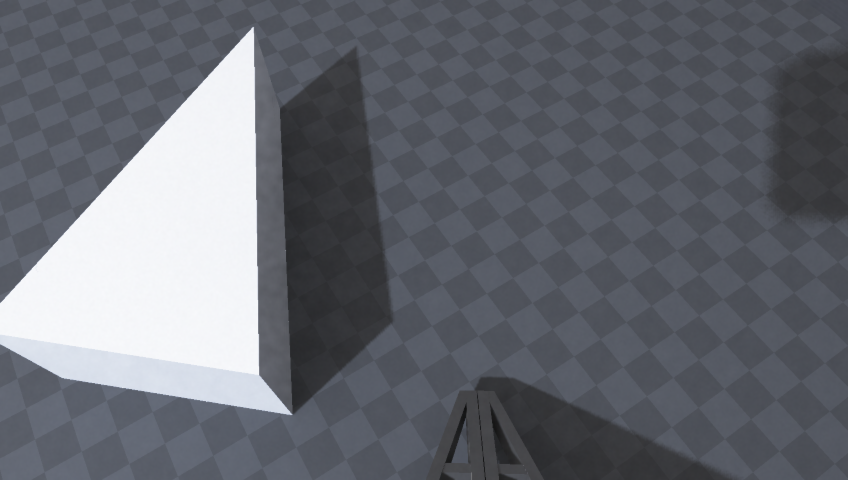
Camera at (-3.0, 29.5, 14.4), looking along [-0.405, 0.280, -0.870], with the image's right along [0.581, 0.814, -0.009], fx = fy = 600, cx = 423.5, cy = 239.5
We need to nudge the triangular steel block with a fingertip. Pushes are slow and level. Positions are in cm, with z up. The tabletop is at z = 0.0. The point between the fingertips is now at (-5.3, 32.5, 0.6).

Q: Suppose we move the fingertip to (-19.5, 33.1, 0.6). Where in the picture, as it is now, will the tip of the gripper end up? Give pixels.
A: (225, 34)

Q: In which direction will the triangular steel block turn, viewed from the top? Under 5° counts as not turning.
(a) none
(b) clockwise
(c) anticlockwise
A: c
